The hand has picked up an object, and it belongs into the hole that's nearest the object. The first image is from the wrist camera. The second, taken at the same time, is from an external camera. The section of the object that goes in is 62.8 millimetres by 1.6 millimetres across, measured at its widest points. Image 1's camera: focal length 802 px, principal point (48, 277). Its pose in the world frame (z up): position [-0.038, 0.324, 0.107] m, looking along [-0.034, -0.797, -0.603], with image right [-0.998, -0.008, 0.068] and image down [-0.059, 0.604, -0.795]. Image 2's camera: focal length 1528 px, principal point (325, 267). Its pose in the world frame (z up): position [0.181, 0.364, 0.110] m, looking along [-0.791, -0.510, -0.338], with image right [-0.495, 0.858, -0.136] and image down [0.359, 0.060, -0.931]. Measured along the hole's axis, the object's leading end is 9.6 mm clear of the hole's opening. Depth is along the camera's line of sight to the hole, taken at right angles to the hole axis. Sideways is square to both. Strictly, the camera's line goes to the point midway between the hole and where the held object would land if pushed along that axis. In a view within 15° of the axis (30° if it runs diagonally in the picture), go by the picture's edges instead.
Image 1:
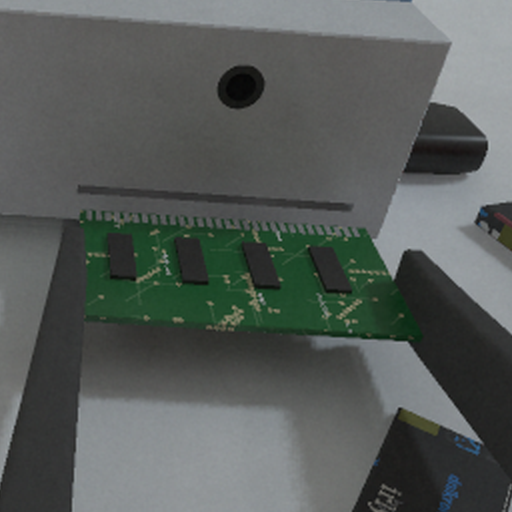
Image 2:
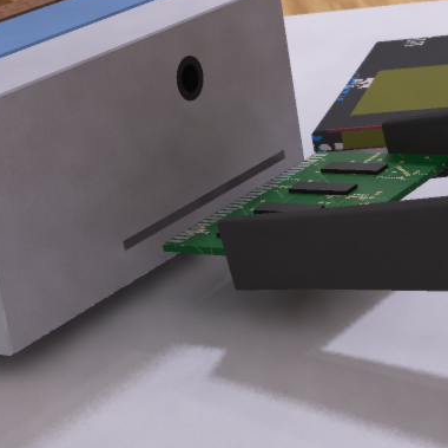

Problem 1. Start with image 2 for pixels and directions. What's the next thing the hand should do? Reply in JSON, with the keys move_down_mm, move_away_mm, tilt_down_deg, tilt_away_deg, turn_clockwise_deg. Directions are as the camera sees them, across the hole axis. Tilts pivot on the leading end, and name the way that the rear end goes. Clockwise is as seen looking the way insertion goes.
{"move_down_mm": 0.2, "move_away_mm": 0.0, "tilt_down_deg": 0, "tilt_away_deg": 0, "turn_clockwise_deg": 0}
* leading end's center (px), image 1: (222, 221)
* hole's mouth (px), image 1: (215, 198)
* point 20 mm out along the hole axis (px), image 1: (229, 249)
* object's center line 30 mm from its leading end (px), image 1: (247, 308)
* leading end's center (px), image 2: (245, 197)
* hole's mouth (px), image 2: (210, 196)
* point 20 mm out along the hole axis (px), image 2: (285, 200)
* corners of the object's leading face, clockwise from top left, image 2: (164, 242), (315, 152), (316, 159), (166, 249)
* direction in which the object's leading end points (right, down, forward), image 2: [-0.85, -0.06, 0.52]
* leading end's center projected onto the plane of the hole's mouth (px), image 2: (210, 196)
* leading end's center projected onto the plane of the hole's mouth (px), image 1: (216, 198)
